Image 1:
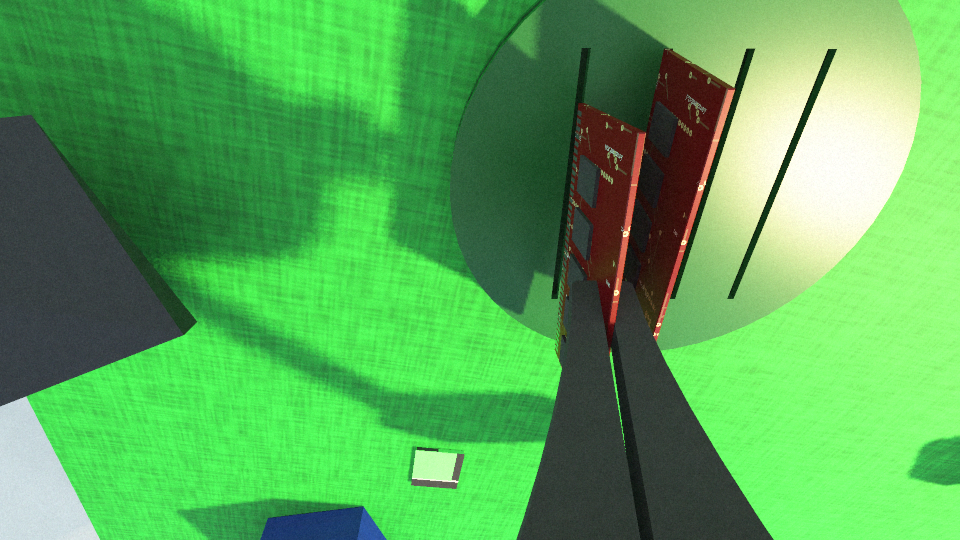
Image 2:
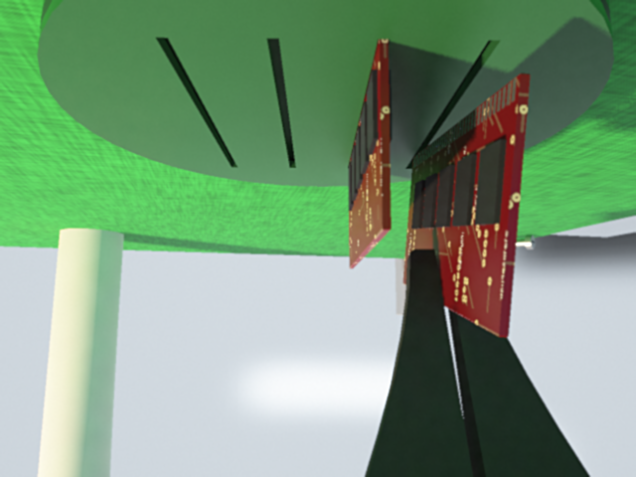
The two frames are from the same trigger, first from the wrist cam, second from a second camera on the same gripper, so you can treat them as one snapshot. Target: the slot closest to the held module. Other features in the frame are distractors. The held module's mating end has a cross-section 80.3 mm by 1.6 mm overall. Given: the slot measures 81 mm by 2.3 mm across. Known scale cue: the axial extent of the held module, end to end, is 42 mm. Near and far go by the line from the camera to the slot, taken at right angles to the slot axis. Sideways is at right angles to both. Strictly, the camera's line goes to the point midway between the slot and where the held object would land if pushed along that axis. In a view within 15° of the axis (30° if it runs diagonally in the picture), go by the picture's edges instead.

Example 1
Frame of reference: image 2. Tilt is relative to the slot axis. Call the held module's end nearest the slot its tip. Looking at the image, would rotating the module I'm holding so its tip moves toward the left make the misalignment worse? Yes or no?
No
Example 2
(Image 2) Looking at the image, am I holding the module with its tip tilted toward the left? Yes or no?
No
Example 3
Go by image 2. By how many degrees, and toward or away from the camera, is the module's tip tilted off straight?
7 degrees, toward the camera.
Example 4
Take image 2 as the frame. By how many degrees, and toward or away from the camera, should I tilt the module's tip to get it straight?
7 degrees, away from the camera.
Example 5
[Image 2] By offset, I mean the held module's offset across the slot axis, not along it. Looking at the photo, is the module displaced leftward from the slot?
No
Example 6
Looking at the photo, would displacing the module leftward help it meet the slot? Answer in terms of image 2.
Yes
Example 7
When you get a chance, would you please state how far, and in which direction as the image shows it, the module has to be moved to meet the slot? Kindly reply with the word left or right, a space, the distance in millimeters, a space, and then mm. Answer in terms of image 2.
left 3.1 mm
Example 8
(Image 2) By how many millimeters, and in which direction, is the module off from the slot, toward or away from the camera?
12.2 mm toward the camera
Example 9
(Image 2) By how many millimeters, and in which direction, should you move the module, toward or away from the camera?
12.2 mm away from the camera
